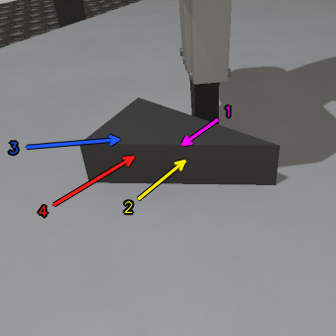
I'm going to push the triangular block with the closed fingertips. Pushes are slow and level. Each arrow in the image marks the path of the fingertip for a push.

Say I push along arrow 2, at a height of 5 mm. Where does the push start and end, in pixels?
From [139, 198] to [184, 161]

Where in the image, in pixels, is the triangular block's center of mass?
[164, 145]

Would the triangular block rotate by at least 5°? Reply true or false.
true
